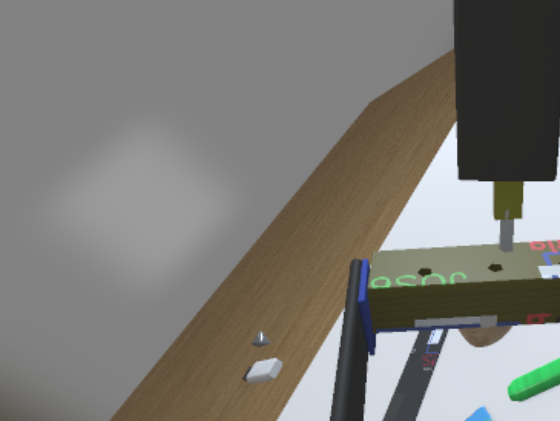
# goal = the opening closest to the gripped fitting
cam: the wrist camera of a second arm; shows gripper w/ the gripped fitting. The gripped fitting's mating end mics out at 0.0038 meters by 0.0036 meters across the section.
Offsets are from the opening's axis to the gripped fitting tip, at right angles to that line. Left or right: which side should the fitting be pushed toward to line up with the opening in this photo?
left
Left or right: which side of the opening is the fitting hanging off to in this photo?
right
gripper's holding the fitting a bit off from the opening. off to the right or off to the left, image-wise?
to the right
